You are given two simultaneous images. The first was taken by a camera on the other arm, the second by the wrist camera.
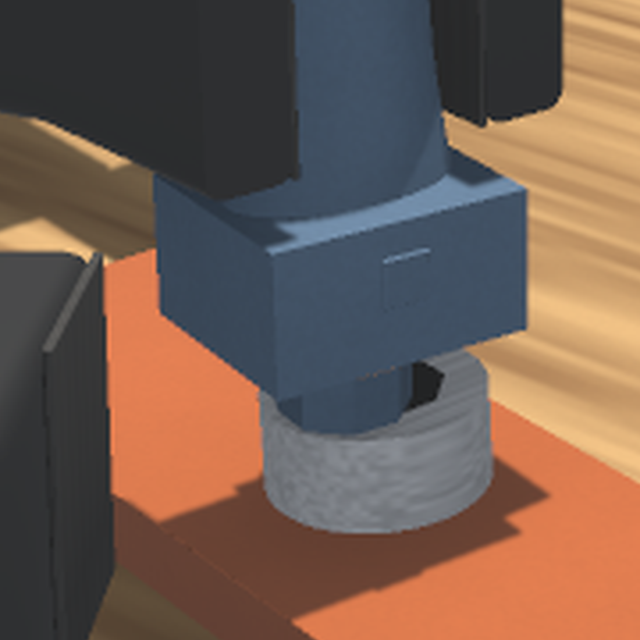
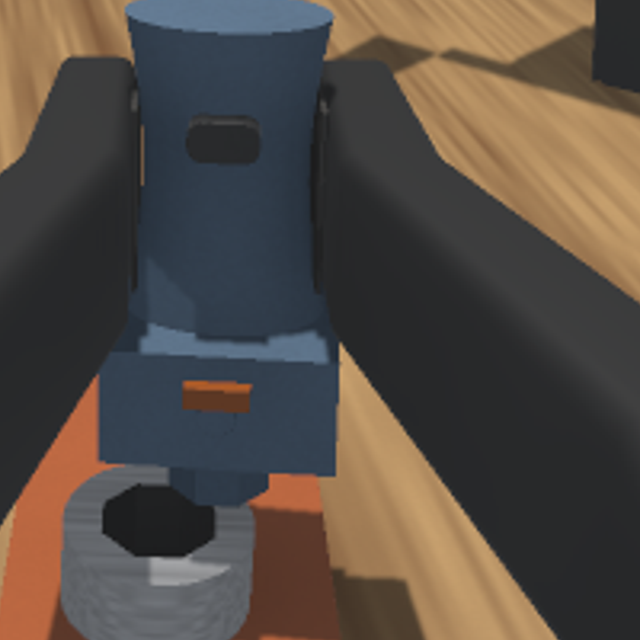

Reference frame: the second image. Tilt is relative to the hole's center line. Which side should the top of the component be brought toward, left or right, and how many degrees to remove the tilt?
Right, 2°

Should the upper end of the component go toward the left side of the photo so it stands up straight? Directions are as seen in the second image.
No

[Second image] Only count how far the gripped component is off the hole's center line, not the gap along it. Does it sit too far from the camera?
Yes.

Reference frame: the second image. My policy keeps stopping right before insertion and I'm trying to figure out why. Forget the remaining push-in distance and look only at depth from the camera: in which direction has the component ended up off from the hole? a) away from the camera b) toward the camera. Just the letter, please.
a

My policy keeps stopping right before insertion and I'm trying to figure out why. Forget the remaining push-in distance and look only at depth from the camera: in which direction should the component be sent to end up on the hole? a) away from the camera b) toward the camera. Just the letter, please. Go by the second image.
b

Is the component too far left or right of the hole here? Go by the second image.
right

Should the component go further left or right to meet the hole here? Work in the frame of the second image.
left

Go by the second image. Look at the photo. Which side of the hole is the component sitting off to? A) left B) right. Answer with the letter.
B
